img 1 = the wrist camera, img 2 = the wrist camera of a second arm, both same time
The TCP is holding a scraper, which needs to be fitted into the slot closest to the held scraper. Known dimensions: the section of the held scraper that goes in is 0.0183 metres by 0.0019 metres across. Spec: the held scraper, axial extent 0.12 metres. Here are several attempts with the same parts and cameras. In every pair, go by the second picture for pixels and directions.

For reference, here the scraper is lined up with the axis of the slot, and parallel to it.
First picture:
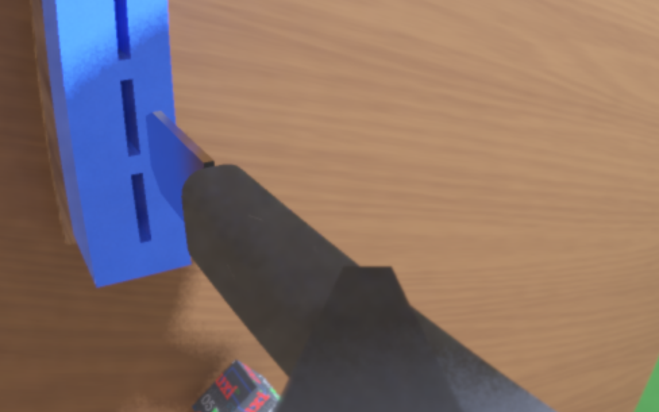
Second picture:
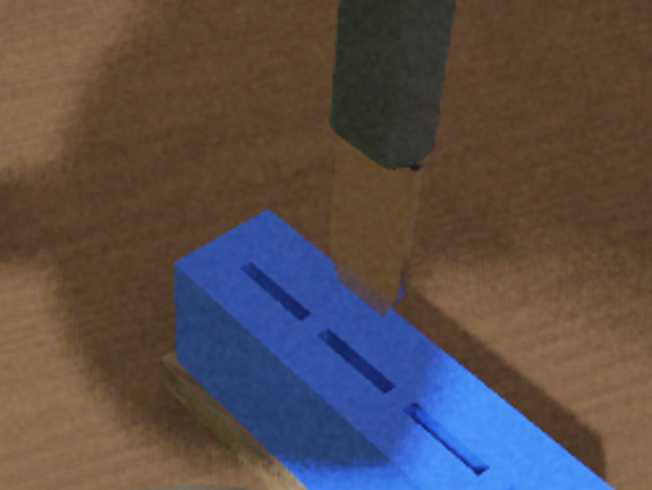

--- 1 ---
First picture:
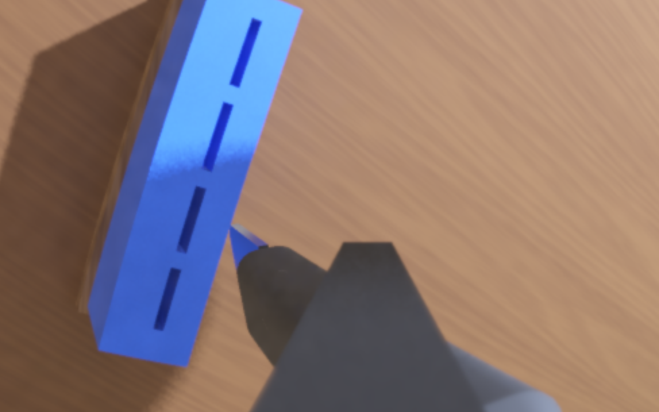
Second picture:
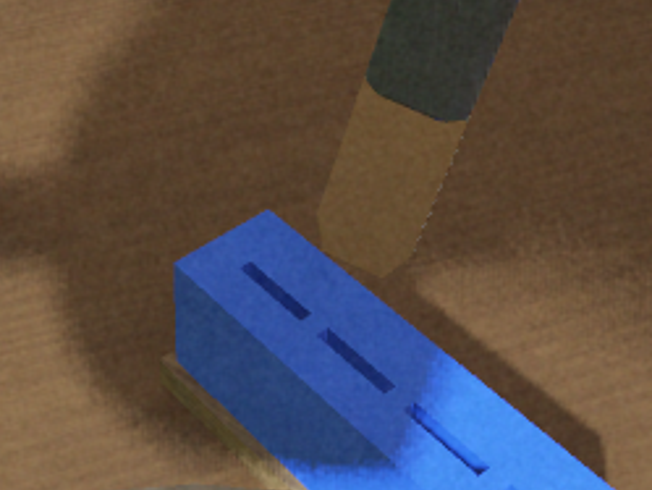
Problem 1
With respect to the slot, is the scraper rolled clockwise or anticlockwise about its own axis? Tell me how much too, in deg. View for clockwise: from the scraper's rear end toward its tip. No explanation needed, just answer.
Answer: 26.0° anticlockwise
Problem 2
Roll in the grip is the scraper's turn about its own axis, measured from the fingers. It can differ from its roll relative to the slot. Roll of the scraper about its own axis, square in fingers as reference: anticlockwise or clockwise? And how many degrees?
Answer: 1.9° anticlockwise
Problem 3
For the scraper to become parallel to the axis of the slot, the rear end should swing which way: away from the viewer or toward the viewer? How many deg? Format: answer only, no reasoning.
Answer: 2.7° toward
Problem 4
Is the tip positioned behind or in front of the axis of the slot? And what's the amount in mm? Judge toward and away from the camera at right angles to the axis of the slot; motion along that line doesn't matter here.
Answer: 3.1 mm in front
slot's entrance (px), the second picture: (355, 360)
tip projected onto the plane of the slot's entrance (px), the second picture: (342, 370)
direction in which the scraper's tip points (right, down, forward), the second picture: [-0.18, 0.74, 0.65]

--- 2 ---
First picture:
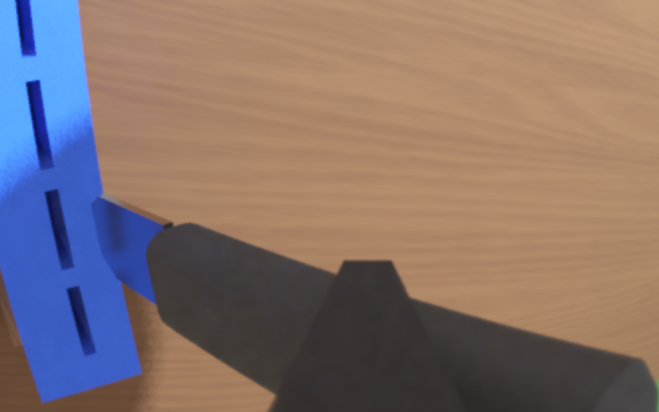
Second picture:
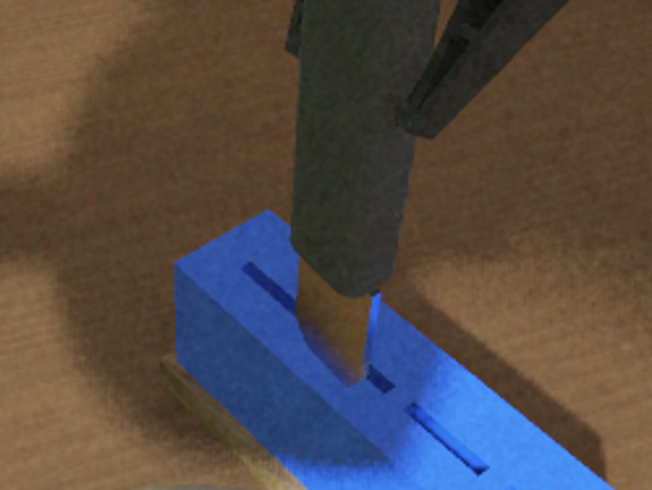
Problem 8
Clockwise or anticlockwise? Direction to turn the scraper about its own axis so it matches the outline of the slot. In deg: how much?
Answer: 1.0° anticlockwise
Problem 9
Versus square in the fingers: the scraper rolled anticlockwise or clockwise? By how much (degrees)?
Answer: 1.0° clockwise
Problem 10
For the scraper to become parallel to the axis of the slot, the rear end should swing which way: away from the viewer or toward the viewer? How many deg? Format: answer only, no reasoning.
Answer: 12.4° away
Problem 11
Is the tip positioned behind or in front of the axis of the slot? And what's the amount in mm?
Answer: 6.2 mm in front
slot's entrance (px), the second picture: (355, 360)
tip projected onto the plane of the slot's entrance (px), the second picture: (326, 380)
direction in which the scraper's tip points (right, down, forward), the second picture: [0.04, 0.58, 0.81]

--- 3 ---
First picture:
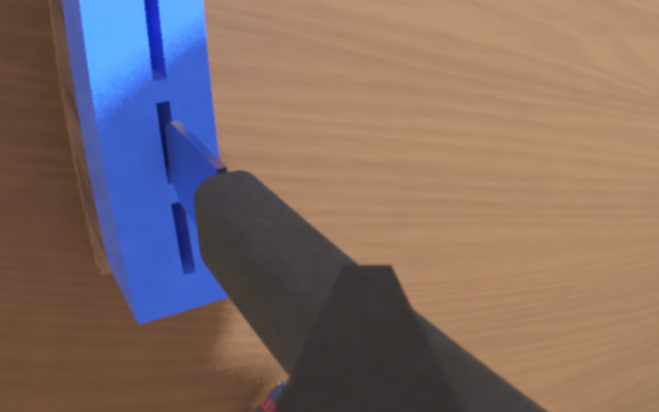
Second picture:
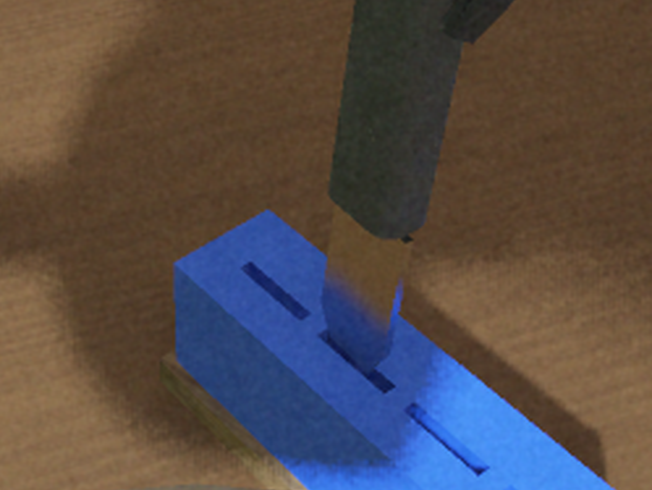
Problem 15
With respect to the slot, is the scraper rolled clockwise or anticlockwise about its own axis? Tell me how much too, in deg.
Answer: 2.3° clockwise
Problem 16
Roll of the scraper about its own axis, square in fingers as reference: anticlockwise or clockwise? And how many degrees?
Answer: 0.1° anticlockwise
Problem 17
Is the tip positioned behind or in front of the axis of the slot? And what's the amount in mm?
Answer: 1.2 mm behind
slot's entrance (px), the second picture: (355, 360)
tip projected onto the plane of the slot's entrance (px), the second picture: (349, 354)
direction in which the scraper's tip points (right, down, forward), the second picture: [-0.02, 0.74, 0.67]

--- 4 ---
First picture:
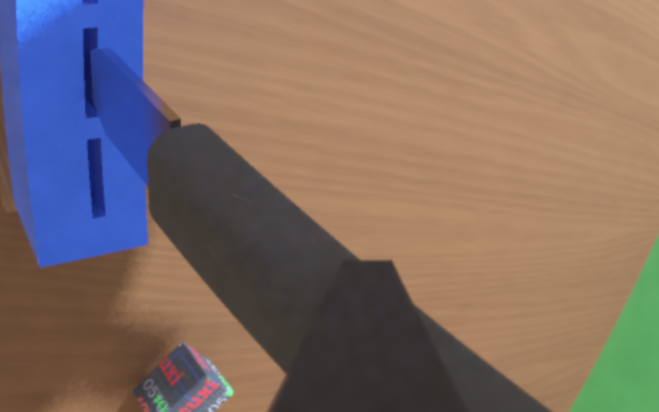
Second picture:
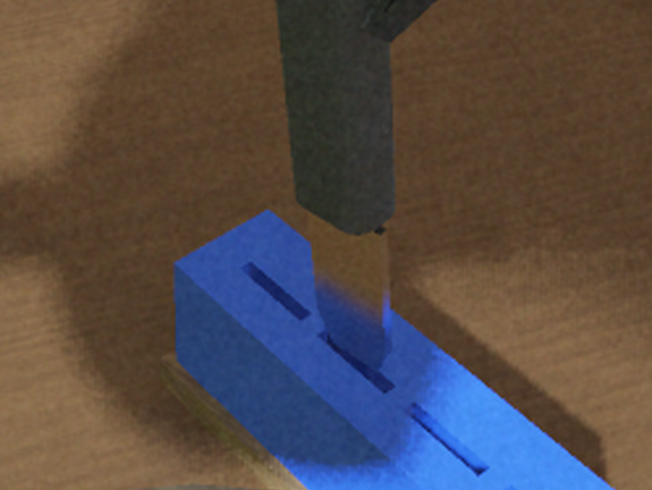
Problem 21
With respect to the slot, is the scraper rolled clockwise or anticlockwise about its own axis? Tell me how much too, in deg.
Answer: 3.1° anticlockwise
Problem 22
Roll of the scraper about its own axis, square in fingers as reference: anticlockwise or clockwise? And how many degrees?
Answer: 0.8° anticlockwise
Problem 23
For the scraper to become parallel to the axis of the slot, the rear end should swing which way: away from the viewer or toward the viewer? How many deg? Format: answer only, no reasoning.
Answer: 0.4° toward
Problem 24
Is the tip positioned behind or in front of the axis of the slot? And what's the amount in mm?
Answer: 0.1 mm in front
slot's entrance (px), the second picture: (355, 360)
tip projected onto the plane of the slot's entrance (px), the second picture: (355, 360)
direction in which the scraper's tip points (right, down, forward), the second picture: [0.14, 0.75, 0.64]
